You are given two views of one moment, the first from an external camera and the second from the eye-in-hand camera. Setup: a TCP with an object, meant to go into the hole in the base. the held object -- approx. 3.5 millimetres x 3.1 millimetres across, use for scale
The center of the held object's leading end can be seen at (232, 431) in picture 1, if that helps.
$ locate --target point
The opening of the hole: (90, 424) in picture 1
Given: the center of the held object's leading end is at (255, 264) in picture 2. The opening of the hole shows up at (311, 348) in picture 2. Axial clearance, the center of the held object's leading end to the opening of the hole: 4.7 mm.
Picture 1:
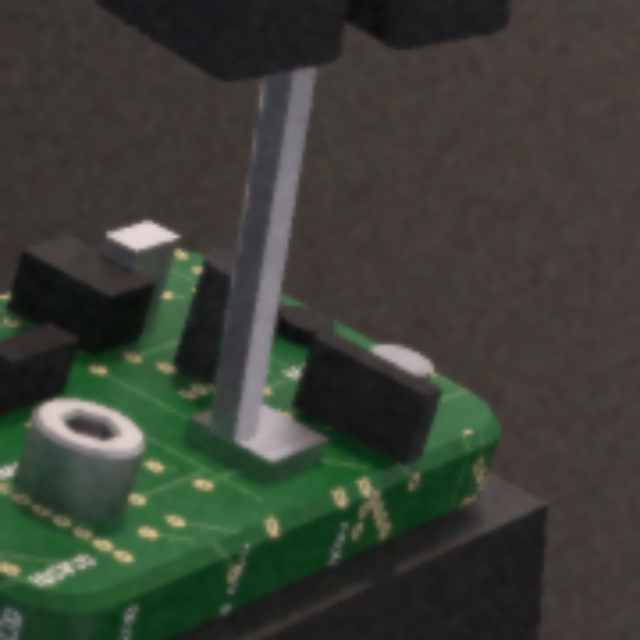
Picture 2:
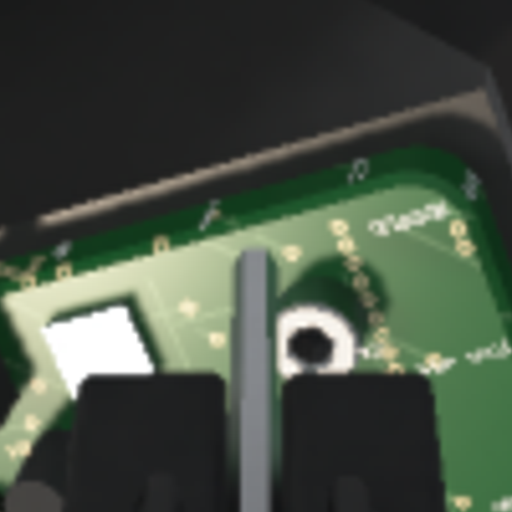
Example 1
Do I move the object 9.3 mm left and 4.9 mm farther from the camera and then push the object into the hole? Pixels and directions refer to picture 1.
No. Swing the object's rear end 7.0° right and 8.7° farther from the camera, pivoting on its tip. Twist it 21.6° counterclockwise, as seen from its rear end. Then make that move, and push it straight in.
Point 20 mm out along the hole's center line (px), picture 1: (169, 161)
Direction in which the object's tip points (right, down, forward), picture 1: [-0.13, 0.87, 0.48]
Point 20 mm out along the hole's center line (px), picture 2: (265, 477)
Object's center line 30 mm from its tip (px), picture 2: (254, 457)
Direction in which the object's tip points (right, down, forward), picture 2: [0.02, -0.46, 0.89]
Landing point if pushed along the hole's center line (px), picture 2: (266, 238)
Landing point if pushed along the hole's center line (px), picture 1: (213, 493)

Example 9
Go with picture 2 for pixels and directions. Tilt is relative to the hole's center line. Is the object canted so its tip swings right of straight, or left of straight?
Left

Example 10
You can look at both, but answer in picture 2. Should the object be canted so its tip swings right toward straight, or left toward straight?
Right
